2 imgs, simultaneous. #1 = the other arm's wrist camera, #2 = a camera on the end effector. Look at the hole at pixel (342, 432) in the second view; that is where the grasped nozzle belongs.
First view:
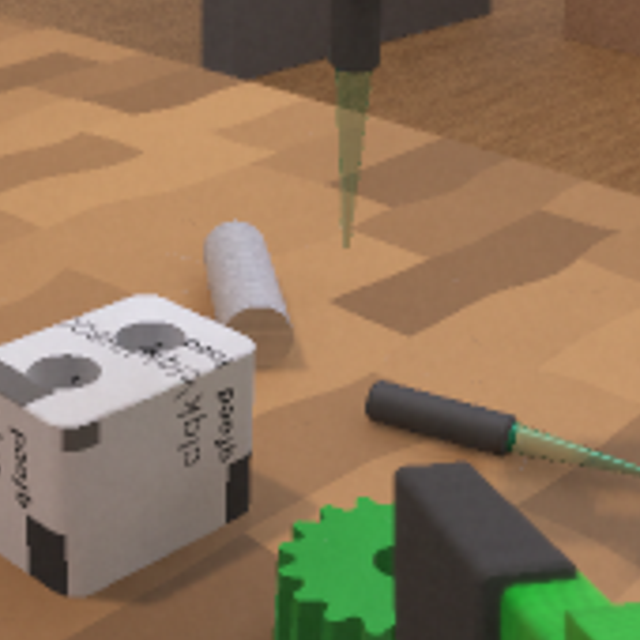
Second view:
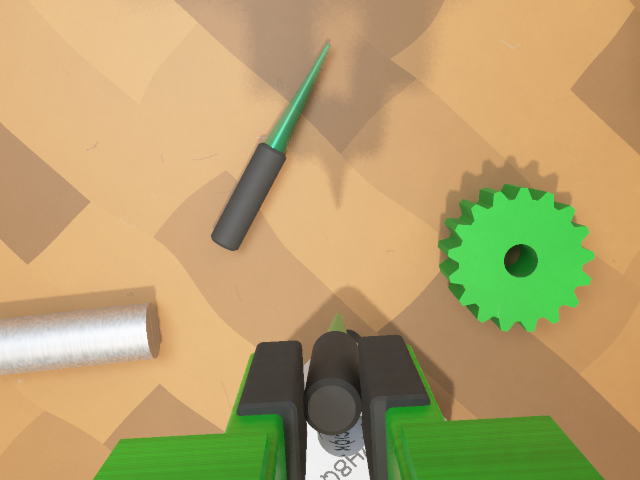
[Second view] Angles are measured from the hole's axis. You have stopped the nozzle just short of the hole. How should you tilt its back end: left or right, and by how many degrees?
Right, 2°

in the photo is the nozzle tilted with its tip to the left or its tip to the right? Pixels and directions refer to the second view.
right

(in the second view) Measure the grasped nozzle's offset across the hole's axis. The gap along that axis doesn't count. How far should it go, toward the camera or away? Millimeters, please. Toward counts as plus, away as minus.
-38.6 mm
